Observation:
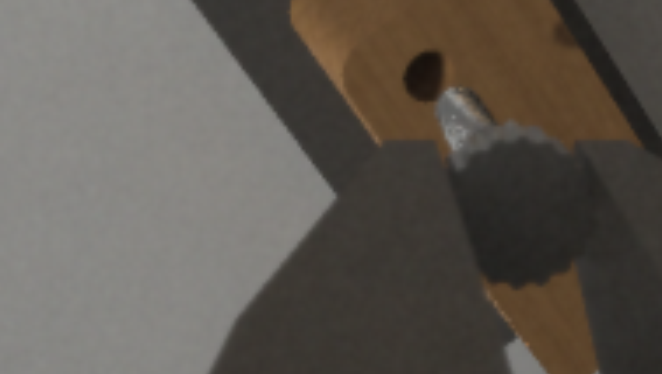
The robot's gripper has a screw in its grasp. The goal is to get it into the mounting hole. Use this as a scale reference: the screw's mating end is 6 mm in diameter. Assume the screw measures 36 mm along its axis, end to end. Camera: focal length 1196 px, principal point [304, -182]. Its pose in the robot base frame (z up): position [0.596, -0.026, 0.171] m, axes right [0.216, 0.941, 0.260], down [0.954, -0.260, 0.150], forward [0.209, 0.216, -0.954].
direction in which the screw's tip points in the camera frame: [-0.03, -0.02, 1.00]
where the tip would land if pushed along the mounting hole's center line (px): [429, 79]
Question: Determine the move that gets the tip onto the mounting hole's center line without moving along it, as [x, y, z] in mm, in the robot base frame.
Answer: [-0.4, 0.1, 0.0]
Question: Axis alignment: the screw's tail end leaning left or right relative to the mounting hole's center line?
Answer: left
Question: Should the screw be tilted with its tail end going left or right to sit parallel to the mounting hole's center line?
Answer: right
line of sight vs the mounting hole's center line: 30°
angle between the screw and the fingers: 21°
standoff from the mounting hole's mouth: 10 mm
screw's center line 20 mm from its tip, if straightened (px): [530, 180]
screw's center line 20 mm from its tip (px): [488, 158]
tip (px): [459, 109]
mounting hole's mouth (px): [429, 76]
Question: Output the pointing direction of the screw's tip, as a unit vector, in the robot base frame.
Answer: [0.18, 0.20, -0.96]
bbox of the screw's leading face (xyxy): [435, 86, 482, 132]
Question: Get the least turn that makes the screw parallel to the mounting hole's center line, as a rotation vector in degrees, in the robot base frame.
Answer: [-11, 11, 0]
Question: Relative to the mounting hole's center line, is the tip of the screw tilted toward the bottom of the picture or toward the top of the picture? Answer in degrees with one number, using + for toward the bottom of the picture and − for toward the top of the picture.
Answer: 8
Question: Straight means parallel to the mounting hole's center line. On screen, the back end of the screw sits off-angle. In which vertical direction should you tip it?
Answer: Down
